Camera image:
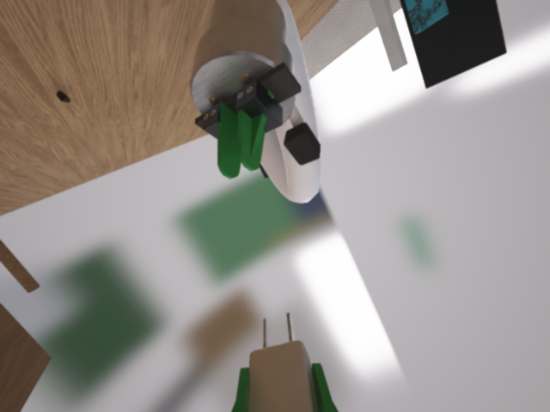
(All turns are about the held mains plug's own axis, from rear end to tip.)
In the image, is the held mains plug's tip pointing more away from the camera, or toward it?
away
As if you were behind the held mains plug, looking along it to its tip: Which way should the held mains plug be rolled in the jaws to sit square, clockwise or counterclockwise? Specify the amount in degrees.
17 degrees clockwise
